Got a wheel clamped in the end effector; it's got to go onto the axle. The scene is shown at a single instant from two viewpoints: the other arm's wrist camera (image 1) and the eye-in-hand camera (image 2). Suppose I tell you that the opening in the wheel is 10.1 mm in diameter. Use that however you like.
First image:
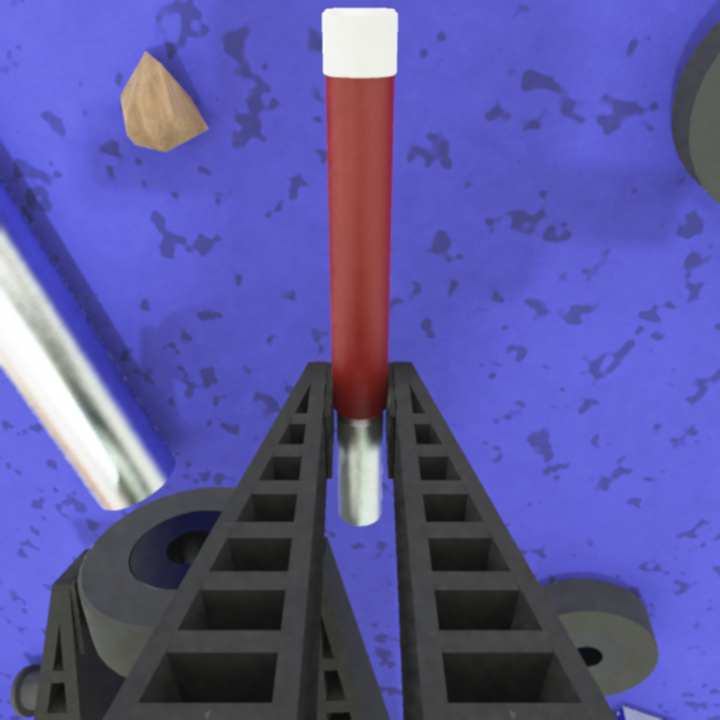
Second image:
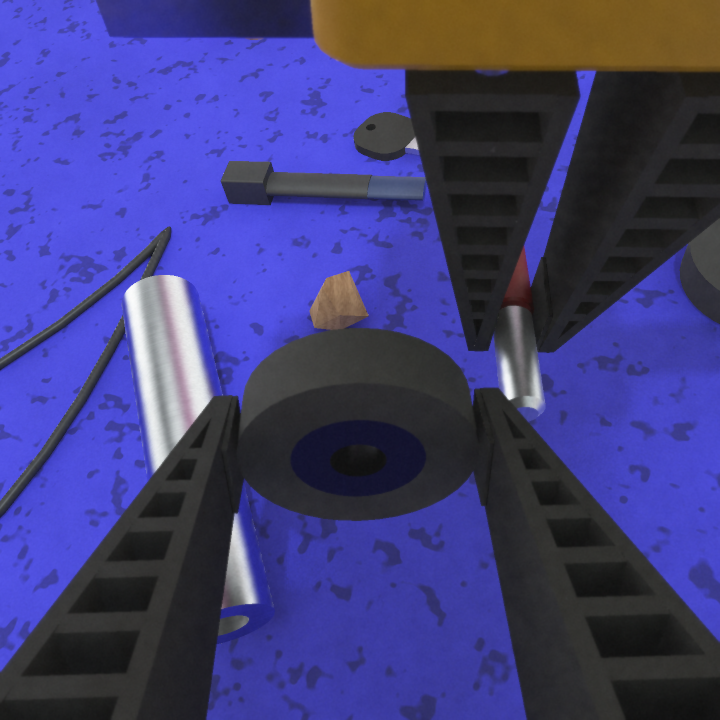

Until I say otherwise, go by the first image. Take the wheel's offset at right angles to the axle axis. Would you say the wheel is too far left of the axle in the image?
Yes
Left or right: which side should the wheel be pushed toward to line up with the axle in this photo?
right
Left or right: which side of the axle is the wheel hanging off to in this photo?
left
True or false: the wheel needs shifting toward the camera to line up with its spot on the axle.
False
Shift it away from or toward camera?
Away
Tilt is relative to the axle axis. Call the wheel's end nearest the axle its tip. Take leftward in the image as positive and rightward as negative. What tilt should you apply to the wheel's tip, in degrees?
-2.9°
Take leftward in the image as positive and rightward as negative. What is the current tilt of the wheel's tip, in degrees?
2.9°
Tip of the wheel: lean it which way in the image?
Right
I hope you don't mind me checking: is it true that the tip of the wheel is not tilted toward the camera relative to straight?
Yes
